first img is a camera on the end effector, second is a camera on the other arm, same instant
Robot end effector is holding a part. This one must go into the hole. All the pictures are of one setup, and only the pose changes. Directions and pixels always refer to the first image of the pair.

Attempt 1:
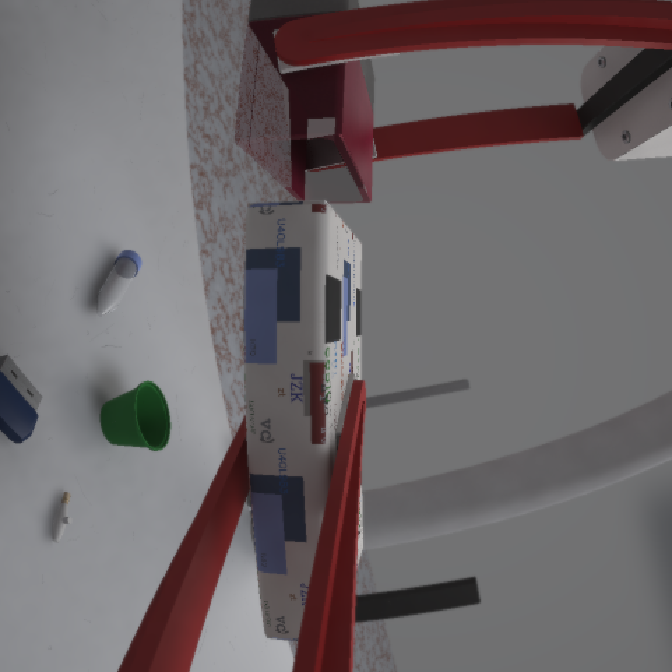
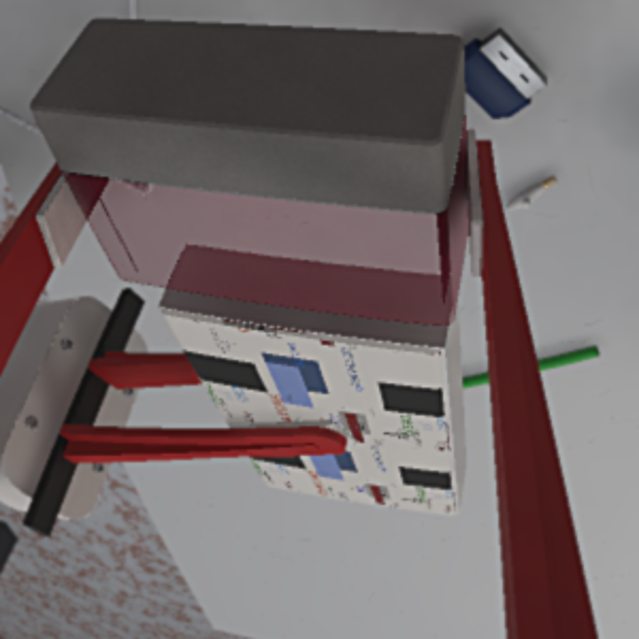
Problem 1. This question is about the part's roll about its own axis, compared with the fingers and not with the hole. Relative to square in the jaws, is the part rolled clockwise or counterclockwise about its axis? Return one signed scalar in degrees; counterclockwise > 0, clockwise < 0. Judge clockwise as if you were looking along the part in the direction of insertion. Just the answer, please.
0
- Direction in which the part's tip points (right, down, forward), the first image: [0.01, -1.00, -0.06]

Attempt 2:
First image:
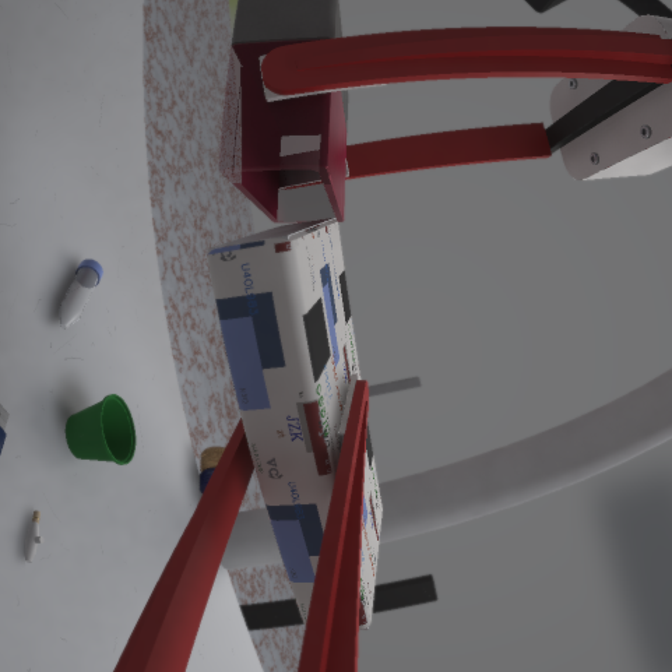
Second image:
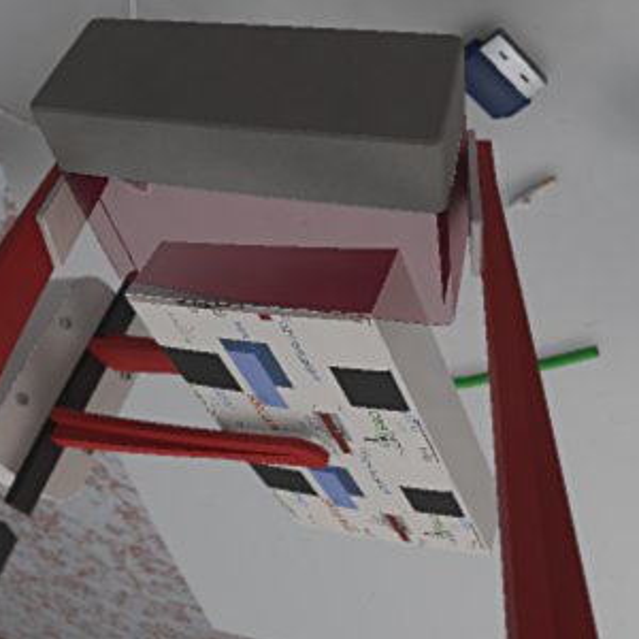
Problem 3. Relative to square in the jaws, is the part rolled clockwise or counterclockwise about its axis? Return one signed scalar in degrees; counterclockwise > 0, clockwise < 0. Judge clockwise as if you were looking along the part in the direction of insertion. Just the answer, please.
-1
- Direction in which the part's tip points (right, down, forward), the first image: [-0.11, -0.94, -0.31]

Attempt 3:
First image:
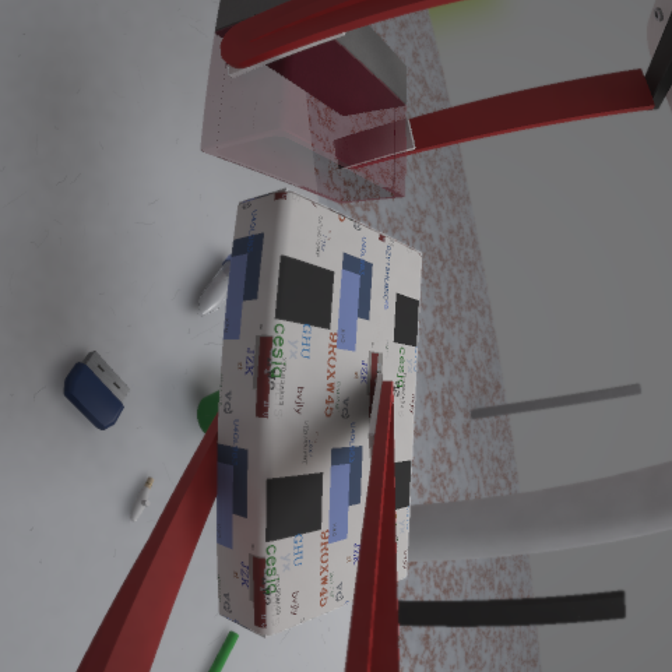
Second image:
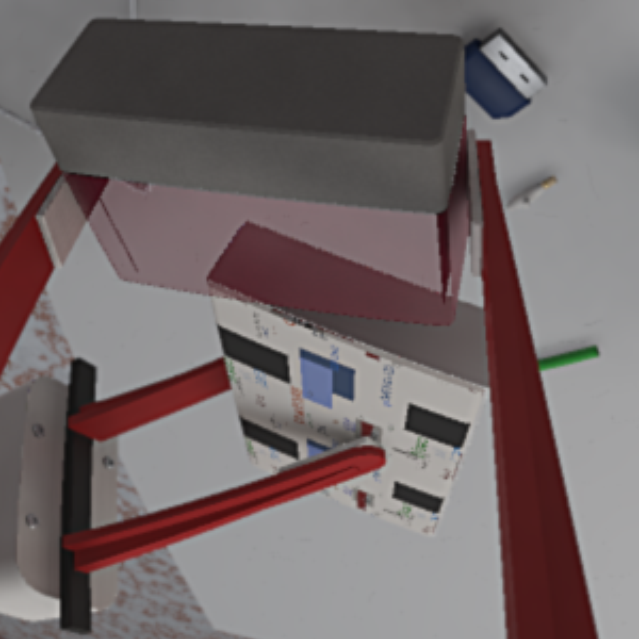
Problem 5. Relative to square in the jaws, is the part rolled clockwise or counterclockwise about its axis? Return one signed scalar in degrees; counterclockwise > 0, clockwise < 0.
31
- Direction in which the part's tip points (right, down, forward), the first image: [0.05, -1.00, 0.08]

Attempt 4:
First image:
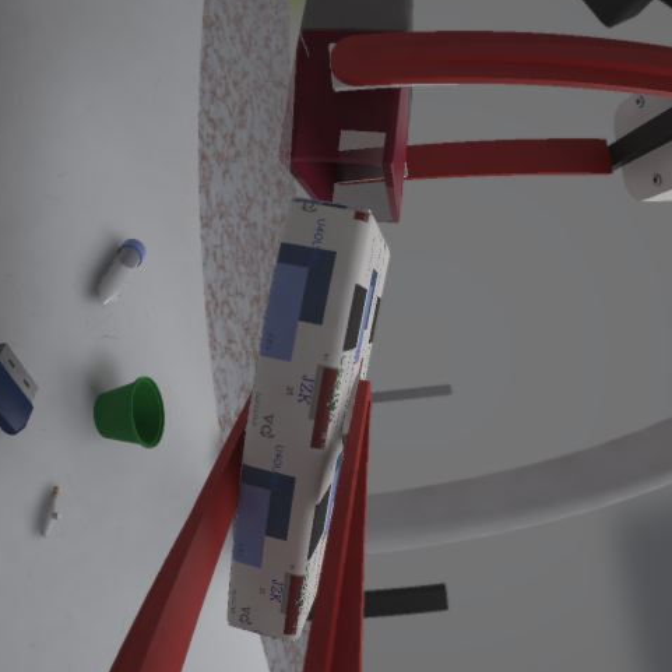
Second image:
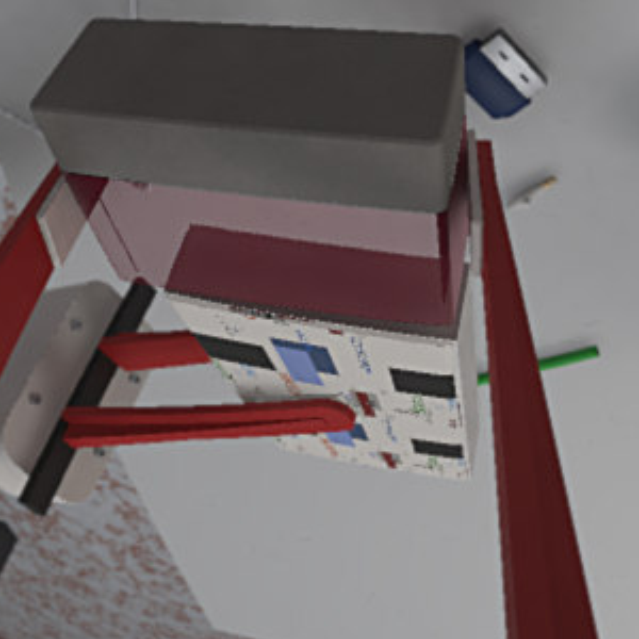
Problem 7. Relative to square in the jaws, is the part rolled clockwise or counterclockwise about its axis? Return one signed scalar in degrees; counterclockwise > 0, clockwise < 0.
0
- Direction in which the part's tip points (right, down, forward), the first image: [0.20, -0.98, -0.06]

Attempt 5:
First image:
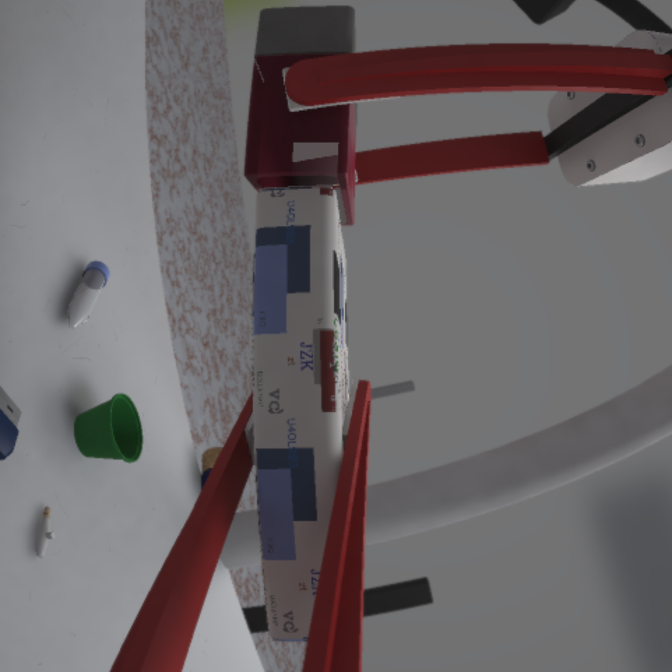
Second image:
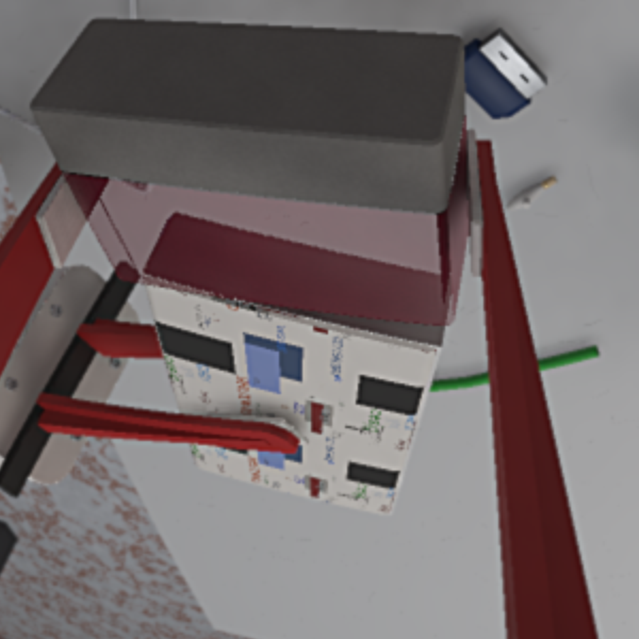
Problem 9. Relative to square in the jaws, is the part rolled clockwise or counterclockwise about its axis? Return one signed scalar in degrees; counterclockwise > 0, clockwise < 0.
-6
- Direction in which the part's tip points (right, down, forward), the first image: [-0.04, -0.99, 0.12]
